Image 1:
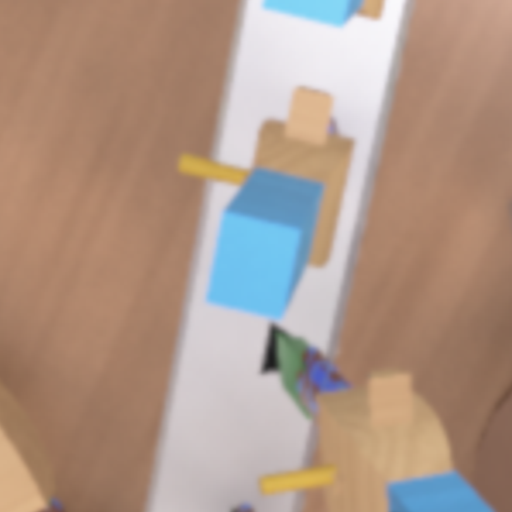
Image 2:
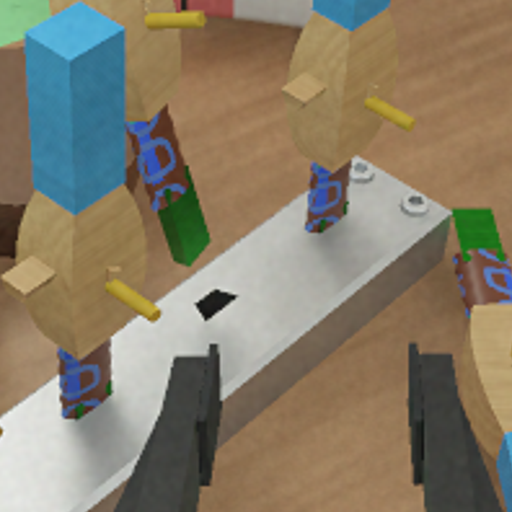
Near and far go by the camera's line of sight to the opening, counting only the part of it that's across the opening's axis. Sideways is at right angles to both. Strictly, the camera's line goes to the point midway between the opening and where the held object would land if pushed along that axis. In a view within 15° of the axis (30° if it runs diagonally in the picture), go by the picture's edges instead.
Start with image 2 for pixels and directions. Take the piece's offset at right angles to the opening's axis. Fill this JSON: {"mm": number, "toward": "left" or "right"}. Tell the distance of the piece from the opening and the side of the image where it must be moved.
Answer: {"mm": 4.5, "toward": "right"}

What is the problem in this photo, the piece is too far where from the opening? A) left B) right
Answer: A

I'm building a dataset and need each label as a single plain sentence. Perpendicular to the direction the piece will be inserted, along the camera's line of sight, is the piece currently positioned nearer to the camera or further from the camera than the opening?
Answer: It is positioned nearer to the camera.

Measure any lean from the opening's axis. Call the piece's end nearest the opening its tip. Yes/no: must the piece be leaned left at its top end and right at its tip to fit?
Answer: no

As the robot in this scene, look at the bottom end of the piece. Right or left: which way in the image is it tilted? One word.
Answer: right

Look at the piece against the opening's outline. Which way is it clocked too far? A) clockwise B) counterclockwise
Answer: B

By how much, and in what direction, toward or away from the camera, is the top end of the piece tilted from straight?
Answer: 13.1° away from the camera

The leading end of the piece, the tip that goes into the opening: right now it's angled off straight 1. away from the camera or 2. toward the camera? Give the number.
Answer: 2

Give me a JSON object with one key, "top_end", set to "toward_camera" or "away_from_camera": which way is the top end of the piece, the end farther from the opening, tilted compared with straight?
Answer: {"top_end": "away_from_camera"}
